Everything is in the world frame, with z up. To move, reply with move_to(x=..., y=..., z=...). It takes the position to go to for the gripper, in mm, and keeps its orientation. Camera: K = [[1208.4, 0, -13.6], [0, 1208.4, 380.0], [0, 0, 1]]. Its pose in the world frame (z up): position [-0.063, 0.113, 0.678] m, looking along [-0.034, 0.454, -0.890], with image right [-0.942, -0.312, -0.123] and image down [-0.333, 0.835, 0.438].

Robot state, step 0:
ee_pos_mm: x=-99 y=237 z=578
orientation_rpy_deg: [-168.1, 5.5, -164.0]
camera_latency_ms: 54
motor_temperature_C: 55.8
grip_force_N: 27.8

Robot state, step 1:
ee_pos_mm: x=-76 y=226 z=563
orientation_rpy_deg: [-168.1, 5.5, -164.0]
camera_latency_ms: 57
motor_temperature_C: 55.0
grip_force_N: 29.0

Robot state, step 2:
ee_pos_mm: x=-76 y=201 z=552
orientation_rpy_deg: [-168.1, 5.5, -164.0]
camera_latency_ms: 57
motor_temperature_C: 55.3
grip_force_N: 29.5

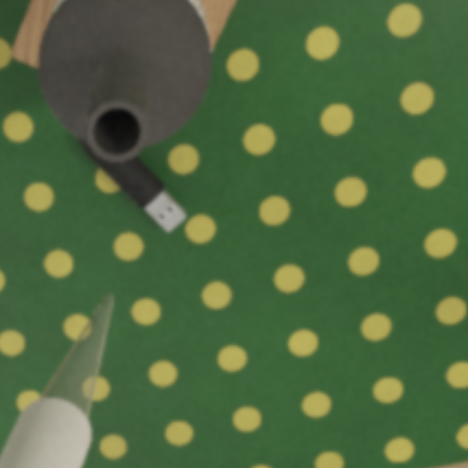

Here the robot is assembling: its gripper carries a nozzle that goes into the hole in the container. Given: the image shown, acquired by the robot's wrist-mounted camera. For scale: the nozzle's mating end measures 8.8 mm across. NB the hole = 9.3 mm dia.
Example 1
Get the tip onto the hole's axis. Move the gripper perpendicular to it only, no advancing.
move_to(x=-69, y=181, z=552)
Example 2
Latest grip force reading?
29.5 N
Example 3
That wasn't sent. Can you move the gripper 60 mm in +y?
move_to(x=-76, y=261, z=552)
